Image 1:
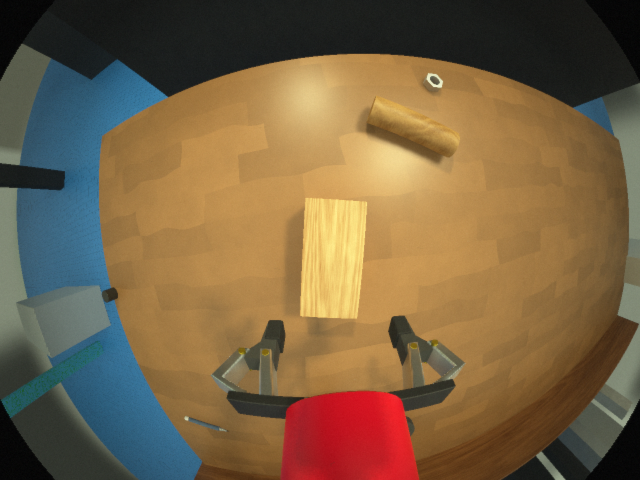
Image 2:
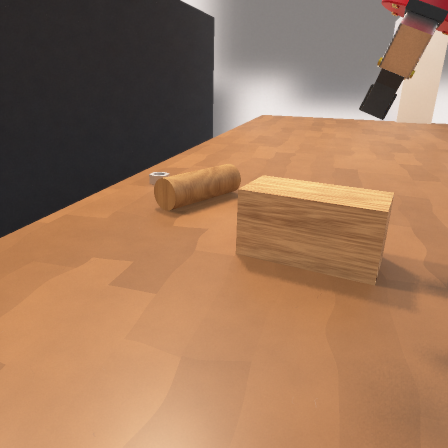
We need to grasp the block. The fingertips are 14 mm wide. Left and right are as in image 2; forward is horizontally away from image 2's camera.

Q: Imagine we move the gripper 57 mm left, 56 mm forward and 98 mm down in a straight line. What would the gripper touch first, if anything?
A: The block
